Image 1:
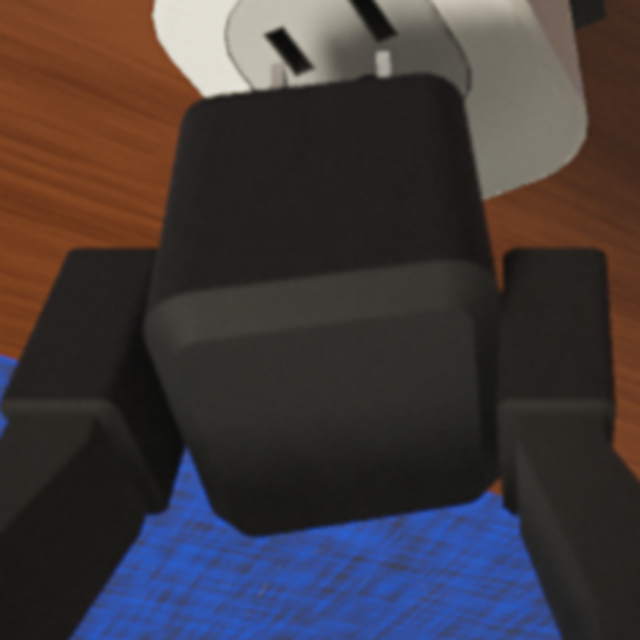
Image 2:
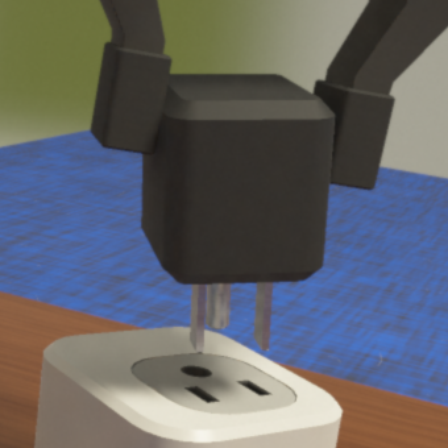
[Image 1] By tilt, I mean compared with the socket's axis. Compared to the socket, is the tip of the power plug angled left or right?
Left.
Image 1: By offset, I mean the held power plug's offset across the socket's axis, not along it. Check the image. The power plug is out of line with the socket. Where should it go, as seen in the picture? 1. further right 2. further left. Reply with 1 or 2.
1
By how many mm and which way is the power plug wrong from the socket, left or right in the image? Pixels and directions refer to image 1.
0.7 mm left
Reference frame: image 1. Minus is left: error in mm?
-0.7 mm
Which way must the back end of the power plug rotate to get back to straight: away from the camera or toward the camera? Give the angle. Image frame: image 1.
Away from the camera, 4°
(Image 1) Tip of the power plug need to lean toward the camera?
Yes
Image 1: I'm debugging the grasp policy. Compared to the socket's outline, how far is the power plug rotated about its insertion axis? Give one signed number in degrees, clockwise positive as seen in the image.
24°
